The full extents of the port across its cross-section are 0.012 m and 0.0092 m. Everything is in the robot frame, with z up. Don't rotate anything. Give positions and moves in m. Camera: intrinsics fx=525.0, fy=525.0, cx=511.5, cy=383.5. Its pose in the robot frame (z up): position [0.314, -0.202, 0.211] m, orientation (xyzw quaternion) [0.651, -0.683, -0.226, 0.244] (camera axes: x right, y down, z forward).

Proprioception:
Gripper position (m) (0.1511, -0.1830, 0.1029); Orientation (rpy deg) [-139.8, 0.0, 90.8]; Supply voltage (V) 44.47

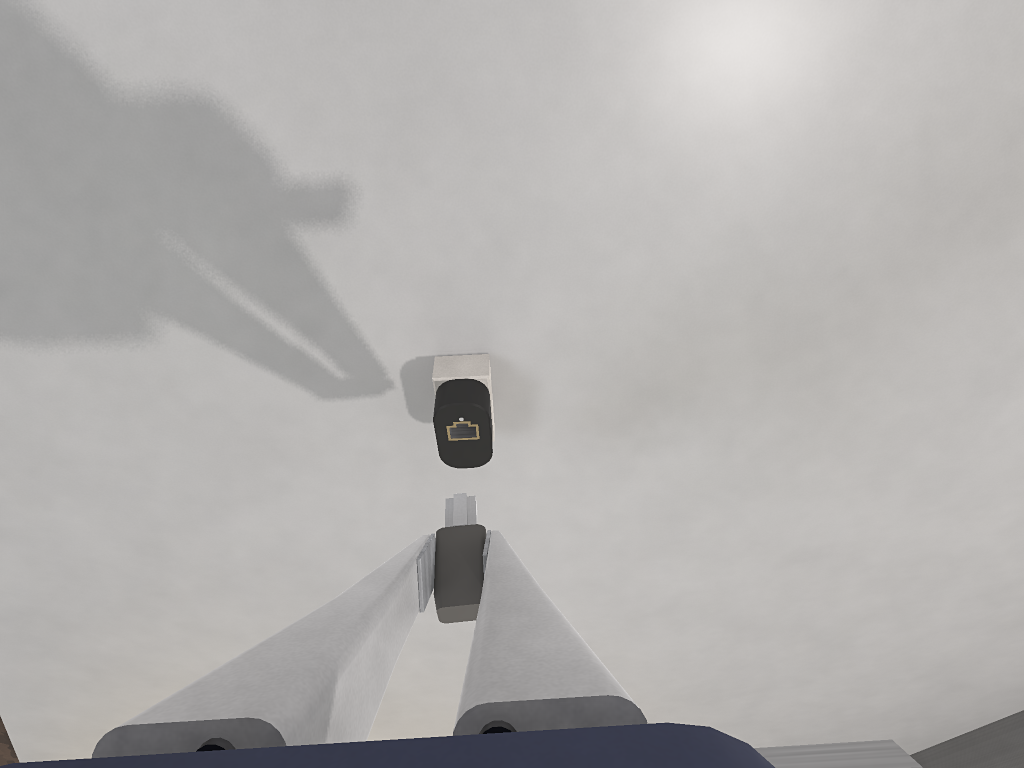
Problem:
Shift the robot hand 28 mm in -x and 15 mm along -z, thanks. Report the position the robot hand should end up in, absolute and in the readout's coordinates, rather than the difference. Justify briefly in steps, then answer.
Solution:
Now at (0.1511, -0.1830, 0.1029)
Move by (-0.0280, 0.0000, -0.0150)
x: 0.1511 - 0.0280 = 0.1231
y: -0.1830 + 0.0000 = -0.1830
z: 0.1029 - 0.0150 = 0.0879
So: (0.1231, -0.1830, 0.0879)
